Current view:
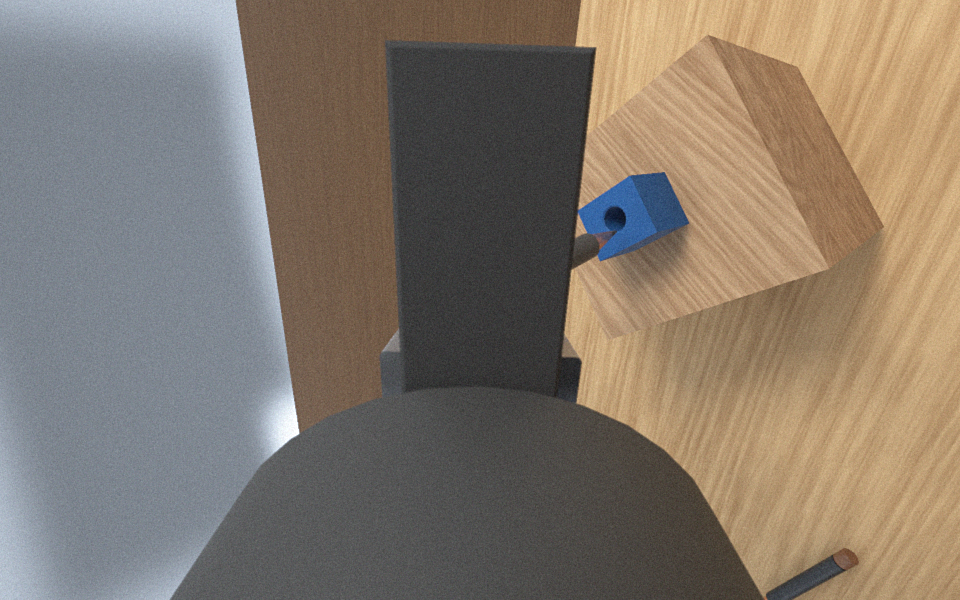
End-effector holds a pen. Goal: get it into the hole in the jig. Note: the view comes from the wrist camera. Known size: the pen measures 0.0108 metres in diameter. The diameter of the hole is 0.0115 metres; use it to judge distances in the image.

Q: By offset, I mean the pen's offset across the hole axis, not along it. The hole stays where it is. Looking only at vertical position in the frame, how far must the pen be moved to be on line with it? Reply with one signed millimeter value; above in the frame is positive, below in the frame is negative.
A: +5.5 mm
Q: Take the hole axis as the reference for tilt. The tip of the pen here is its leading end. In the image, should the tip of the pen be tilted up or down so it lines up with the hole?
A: down
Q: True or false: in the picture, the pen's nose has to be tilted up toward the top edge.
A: False
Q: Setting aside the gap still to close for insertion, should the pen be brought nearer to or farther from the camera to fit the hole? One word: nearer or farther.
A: farther
